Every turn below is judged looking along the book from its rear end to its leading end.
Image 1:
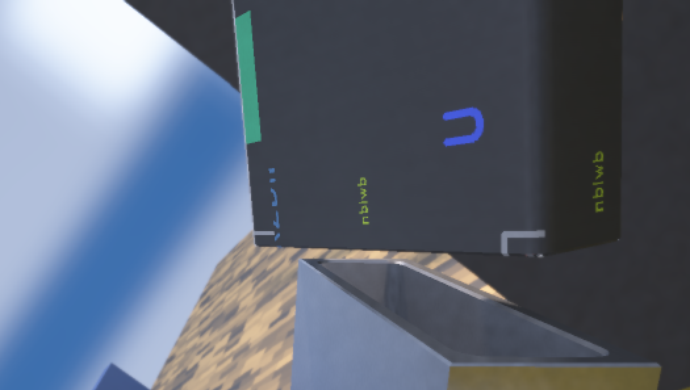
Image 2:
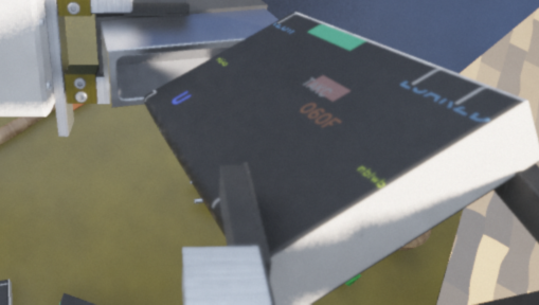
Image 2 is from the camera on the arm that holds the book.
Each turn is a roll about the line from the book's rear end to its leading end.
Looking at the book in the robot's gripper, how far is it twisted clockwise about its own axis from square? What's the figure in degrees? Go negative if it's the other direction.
-25
